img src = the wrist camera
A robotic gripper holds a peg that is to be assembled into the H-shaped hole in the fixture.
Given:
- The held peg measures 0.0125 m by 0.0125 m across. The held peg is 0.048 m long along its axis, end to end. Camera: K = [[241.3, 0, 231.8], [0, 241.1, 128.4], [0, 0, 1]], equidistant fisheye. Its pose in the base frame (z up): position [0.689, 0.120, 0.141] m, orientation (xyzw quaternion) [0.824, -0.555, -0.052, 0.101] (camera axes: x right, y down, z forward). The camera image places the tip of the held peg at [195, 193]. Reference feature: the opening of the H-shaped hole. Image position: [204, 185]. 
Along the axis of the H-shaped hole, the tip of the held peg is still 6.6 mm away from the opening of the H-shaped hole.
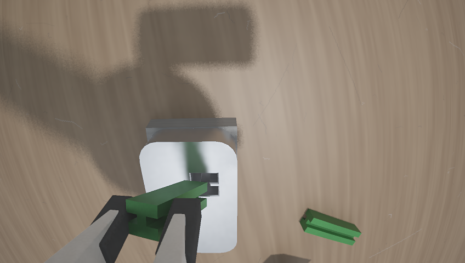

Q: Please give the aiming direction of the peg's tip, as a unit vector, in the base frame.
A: [-0.15, -0.34, -0.93]
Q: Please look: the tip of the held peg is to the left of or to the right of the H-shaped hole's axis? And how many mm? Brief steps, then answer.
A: Tip at [195, 193], H-shaped hole at [204, 185]
Gap along the axis ≈ 6.6 mm
Pushed straight in, it lands at [196, 185]
Its miss has a component of 7.8 px to the left
Scale that way ≈ 1.9 px/mm
Offset = 7.8 / 1.9 = 4.1 mm
Answer: 4.1 mm left
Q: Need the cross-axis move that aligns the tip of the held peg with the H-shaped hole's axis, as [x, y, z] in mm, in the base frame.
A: [2.2, -3.8, 0.1]
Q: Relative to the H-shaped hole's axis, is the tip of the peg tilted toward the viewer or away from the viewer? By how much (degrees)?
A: 21 degrees away
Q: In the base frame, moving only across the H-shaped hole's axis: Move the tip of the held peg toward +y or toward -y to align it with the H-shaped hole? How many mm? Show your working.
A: Move to the right ≈ 4.1 mm, along [0.20, -0.98, -0.03]
Move away from the viewer ≈ -1.4 mm, along [-0.97, -0.20, -0.13]
y: 4.1 × -0.98 + -1.4 × -0.2 = -3.7 mm
Answer: 3.7 mm -y
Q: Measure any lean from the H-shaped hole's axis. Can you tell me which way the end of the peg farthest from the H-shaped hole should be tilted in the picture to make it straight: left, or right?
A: Right
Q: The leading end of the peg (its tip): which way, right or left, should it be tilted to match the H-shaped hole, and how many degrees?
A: Left, 19°
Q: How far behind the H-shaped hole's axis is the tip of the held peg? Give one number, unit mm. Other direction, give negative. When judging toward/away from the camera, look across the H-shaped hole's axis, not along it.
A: 1.4
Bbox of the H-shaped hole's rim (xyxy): [190, 173, 218, 195]
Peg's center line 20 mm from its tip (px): [178, 202]
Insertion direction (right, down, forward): [-0.03, -0.35, 0.93]
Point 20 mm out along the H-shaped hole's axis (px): [201, 209]
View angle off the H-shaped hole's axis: 34 degrees
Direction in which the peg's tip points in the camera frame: [0.23, 0.05, 0.97]
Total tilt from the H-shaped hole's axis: 28 degrees
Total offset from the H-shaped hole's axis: 4.4 mm
